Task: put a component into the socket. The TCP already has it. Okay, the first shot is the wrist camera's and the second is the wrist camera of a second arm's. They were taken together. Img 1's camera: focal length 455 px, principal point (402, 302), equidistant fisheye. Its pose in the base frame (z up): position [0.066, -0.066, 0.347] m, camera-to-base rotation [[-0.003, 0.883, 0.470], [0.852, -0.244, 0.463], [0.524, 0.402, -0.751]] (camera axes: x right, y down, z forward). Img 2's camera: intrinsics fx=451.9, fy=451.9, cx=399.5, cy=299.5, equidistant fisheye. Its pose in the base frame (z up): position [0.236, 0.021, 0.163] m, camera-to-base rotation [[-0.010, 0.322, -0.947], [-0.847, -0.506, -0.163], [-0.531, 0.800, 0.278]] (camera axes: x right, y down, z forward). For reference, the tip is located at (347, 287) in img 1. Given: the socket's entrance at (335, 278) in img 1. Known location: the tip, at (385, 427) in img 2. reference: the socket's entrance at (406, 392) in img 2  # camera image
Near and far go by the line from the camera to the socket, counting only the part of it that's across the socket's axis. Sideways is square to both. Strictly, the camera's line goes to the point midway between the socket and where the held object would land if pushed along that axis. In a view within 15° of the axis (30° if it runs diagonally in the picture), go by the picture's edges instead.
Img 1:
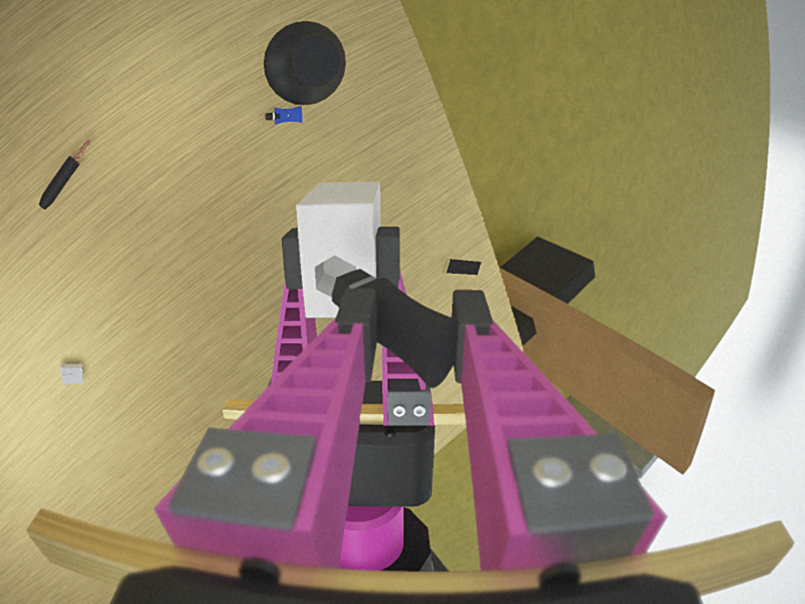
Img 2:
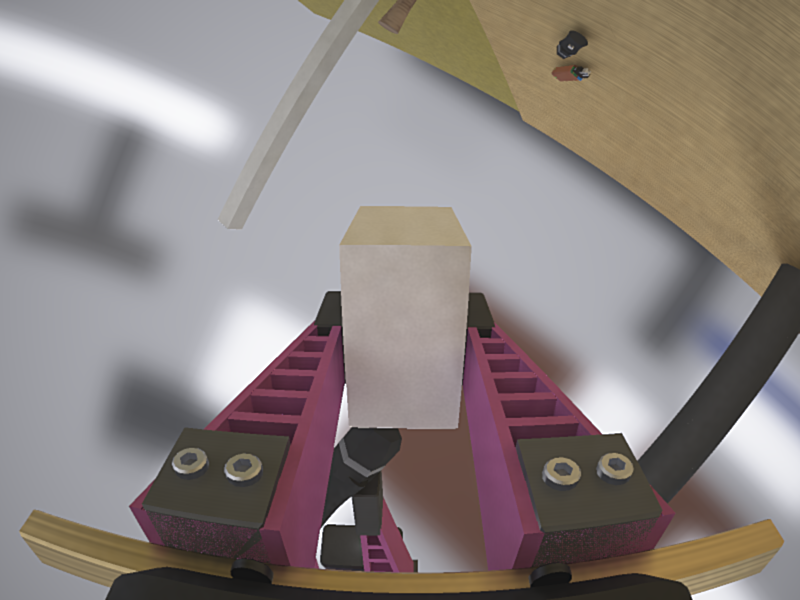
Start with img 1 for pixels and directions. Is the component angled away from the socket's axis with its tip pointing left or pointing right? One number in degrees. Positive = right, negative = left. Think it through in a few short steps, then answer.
Tip at (347, 287)
30 mm back along its center line: (400, 324)
If it were straight, that would be at (334, 333)
The difference has a component of 61.5 px right
At about 3.84 px/mm, that's 61.5 / 3.84 = 16.0 mm
Its rear end leans asin(16.0 / 30) = 32° that way, so its tip points left
So: -32

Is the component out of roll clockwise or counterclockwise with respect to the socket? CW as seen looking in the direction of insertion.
Clockwise

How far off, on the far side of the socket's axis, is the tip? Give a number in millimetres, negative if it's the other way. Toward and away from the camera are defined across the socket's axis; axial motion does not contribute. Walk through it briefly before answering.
Img 1: tip at (347, 287), socket at (335, 278)
Img 2: tip at (385, 427), socket at (406, 392)
Let g be the gap along the axis, d the offset away from img 1's camera, and s the offset to the right in img 1
s ≈ 4.6 mm
In img 1 it looks 1.6 mm out along the axis: 0.39 g + 0.92 d - 0.03 s = 1.6
In img 2 it looks 10.0 mm out along the axis: 0.83 g + 0.53 d + 0.2 s = 10.0
Solving: g = 13.3 mm, d = -3.8 mm
So: -3.8

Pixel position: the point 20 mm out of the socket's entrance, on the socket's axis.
(327, 302)

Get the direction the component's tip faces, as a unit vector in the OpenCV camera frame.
[-0.56, -0.35, 0.75]

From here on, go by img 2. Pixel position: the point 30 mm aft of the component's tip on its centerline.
(333, 486)

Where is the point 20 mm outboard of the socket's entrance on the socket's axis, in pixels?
(405, 449)

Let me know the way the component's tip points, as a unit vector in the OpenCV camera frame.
[0.57, -0.76, -0.31]

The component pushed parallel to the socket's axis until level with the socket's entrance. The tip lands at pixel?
(385, 388)

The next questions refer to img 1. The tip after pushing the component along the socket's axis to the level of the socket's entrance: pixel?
(351, 272)

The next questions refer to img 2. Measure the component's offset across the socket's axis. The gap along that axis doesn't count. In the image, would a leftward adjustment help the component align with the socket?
No
